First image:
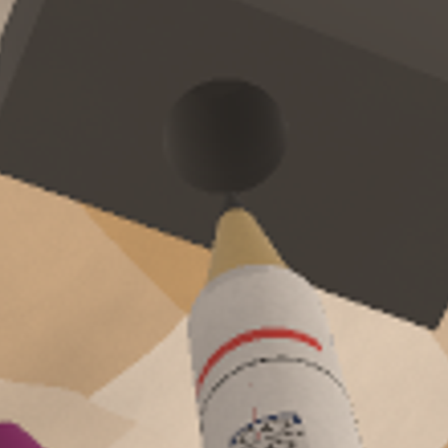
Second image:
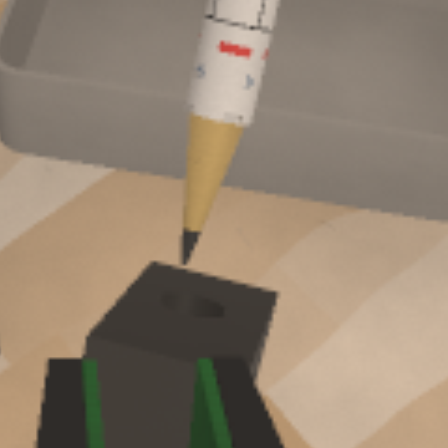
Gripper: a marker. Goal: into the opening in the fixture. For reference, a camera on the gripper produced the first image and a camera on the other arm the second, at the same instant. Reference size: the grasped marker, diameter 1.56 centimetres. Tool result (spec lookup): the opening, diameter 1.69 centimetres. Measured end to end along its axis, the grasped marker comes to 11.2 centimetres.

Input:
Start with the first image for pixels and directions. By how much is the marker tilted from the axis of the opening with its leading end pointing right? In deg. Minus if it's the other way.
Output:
-1
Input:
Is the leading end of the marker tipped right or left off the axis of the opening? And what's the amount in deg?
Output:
Left, 1°
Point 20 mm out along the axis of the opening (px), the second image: (210, 225)
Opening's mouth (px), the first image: (225, 137)
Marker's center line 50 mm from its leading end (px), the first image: (268, 385)
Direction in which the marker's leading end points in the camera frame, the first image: [-0.03, -0.39, 0.92]
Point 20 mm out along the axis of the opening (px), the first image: (234, 198)
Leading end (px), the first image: (230, 197)
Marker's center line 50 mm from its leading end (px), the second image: (231, 58)
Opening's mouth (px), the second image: (192, 305)
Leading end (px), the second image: (183, 264)
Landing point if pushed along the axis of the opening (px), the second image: (174, 303)
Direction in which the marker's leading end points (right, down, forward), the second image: [-0.19, 0.96, 0.22]
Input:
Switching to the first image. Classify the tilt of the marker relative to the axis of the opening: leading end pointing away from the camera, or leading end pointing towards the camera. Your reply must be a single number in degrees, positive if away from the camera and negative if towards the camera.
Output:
0
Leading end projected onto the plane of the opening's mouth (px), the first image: (226, 167)
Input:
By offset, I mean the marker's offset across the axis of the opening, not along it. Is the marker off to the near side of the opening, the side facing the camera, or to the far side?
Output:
far
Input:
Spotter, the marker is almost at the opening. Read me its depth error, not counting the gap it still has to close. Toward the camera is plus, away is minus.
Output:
-4.5 mm
